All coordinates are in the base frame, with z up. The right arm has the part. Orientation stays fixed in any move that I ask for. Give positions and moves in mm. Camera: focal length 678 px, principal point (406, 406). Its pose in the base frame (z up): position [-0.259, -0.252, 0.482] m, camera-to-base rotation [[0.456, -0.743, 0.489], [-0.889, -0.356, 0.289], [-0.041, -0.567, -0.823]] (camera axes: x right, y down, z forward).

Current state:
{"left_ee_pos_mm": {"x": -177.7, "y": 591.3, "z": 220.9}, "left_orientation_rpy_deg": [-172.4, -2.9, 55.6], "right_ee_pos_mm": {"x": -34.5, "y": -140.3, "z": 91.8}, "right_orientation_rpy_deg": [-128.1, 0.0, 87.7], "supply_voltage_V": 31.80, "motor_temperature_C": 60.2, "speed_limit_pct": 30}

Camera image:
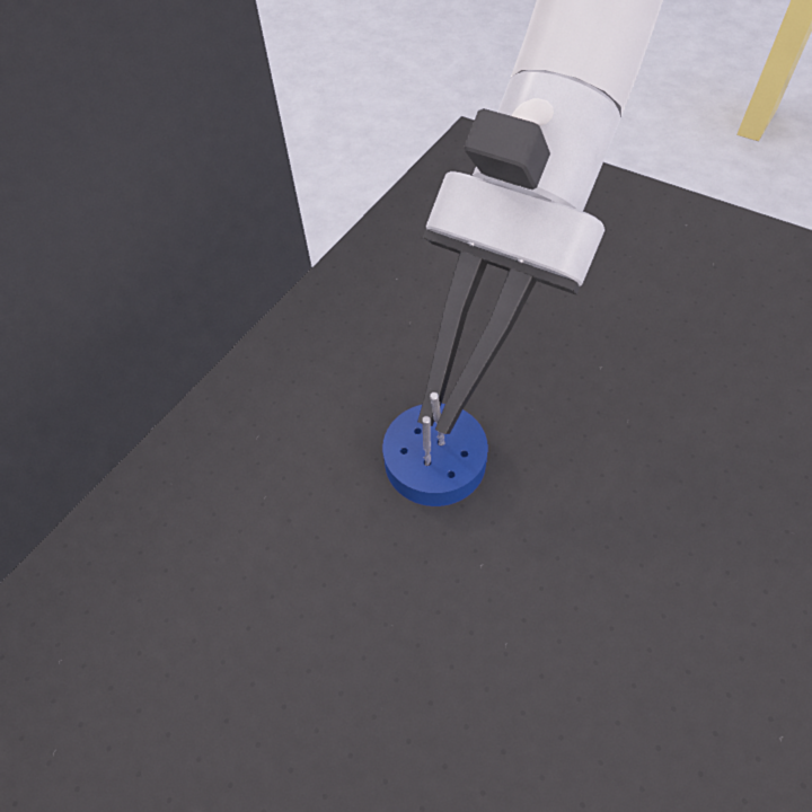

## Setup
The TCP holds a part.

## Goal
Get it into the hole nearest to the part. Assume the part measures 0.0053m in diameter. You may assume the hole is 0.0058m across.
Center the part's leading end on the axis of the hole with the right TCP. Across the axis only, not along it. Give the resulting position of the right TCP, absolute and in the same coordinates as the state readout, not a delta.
{"x": -33.3, "y": -139.0, "z": 91.8}
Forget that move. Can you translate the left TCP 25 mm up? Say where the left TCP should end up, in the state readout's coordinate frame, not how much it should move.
{"x": -177.7, "y": 591.3, "z": 245.9}
